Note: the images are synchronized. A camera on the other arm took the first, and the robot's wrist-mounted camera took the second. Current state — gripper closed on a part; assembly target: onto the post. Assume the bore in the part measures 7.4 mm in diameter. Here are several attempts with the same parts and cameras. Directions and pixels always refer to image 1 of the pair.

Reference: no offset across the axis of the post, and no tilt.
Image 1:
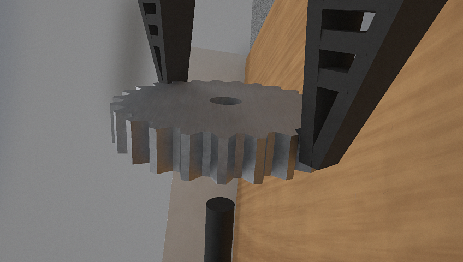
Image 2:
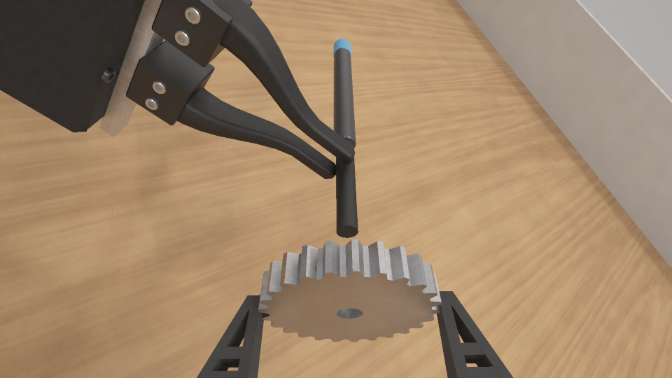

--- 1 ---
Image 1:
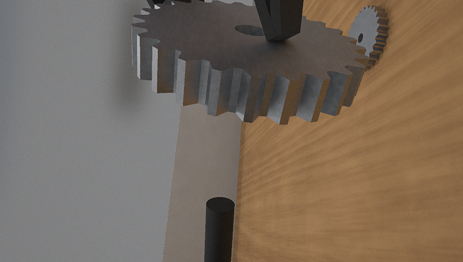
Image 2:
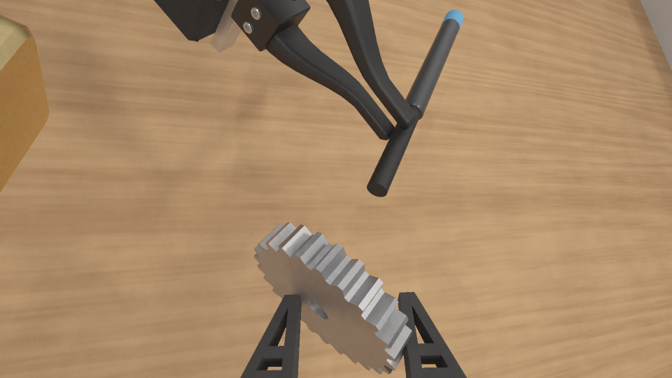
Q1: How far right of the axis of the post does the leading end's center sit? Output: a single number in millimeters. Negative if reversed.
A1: +4.1

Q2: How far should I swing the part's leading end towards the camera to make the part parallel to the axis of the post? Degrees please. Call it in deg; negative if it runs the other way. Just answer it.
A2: +13.6

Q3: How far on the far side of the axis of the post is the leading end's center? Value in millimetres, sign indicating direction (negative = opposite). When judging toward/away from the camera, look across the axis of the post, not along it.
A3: +2.9

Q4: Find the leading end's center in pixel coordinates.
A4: [245, 66]

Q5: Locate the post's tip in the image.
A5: [220, 204]

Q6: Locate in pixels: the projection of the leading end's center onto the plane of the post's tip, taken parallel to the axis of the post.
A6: [236, 199]
